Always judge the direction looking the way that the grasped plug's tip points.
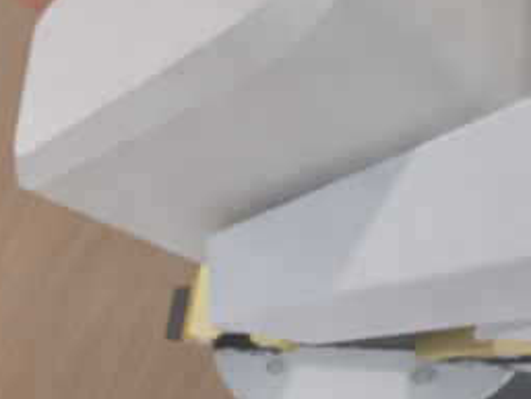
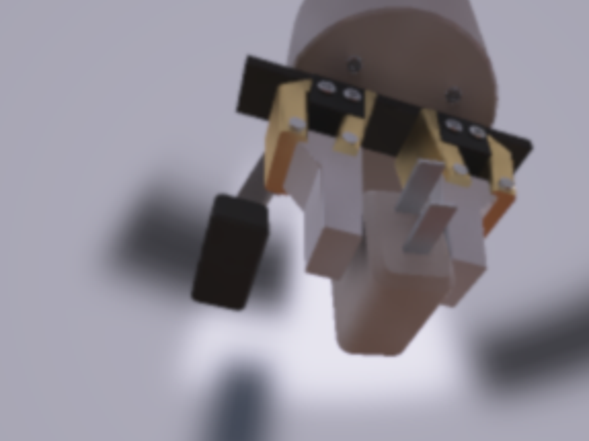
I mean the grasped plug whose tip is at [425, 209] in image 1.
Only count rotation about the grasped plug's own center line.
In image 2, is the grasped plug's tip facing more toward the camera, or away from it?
toward

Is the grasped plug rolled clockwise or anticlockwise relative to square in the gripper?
clockwise

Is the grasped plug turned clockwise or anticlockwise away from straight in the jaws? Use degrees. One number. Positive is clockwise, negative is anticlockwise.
8

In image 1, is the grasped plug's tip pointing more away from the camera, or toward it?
away
